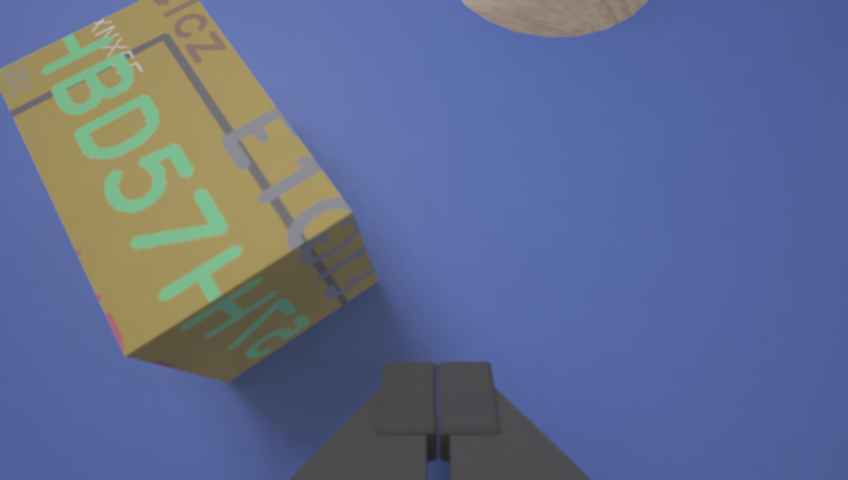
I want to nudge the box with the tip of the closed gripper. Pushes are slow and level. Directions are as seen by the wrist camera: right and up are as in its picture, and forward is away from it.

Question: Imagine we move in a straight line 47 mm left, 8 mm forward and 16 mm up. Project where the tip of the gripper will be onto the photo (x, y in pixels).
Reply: (205, 286)

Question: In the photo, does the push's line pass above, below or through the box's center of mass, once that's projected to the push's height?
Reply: Below it

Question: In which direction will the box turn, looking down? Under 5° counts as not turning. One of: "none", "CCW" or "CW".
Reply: CW

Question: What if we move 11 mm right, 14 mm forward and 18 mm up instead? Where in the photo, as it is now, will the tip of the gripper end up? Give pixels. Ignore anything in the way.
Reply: (485, 273)
